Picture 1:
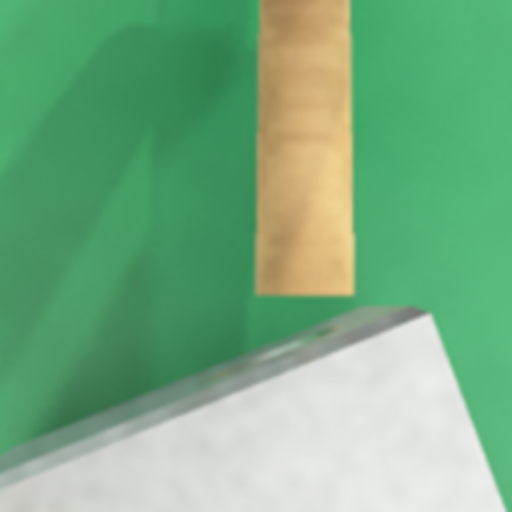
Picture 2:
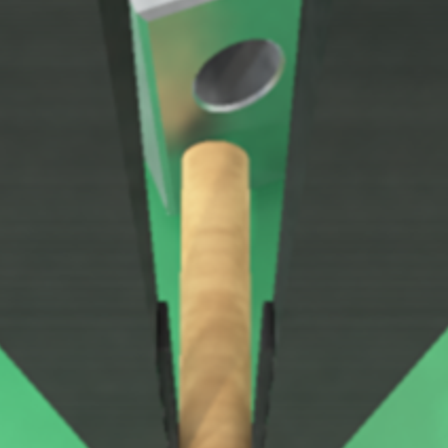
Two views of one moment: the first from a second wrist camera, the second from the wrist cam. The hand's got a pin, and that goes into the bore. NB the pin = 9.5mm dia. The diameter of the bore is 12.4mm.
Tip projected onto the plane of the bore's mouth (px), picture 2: (207, 143)
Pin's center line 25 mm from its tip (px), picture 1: (304, 38)
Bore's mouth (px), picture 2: (238, 76)
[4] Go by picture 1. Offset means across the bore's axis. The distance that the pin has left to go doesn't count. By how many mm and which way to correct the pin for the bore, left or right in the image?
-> 5 mm left
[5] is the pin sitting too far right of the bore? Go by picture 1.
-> yes
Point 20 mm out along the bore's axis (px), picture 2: (294, 194)
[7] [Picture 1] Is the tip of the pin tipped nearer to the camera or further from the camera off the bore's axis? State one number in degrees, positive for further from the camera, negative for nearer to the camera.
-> 0
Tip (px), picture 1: (304, 295)
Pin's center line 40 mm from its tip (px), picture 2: (215, 418)
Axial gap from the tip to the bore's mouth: 3 mm
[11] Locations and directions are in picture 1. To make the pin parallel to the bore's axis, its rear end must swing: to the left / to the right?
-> Left
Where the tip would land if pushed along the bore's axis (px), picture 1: (316, 330)
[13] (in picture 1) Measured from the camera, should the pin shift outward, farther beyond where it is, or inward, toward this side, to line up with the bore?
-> Inward
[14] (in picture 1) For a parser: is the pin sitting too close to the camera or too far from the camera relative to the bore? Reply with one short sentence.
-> It is too far from the camera.
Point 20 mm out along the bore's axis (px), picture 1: (194, 133)
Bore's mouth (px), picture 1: (268, 355)
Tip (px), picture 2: (215, 161)
